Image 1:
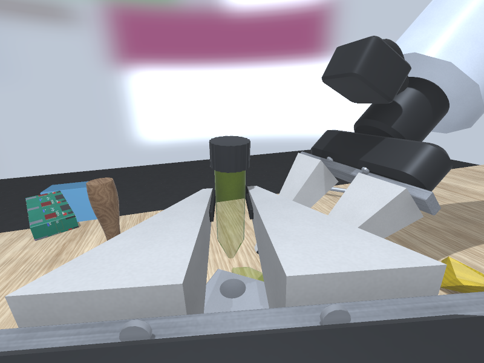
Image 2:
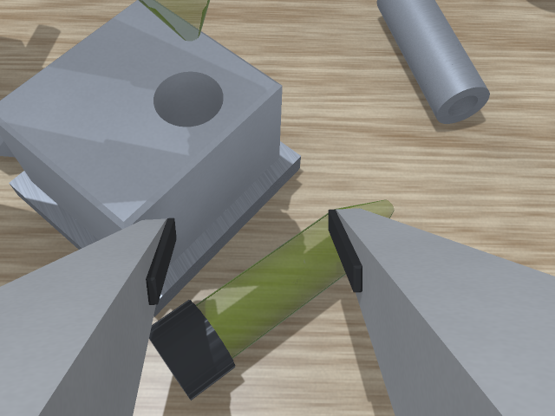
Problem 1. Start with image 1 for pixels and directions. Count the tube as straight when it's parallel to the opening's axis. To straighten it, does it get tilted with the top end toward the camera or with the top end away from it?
Top away
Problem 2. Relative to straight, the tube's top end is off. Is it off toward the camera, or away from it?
toward
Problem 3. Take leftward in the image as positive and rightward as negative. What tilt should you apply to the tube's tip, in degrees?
-2°
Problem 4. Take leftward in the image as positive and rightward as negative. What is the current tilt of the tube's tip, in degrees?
2°
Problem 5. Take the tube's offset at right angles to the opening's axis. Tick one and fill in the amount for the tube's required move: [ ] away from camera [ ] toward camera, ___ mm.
Toward camera, 3.1 mm
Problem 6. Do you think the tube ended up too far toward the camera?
No
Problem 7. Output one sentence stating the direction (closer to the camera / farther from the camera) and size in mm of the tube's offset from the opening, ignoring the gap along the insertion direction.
The tube is 3.1 mm farther from the camera.
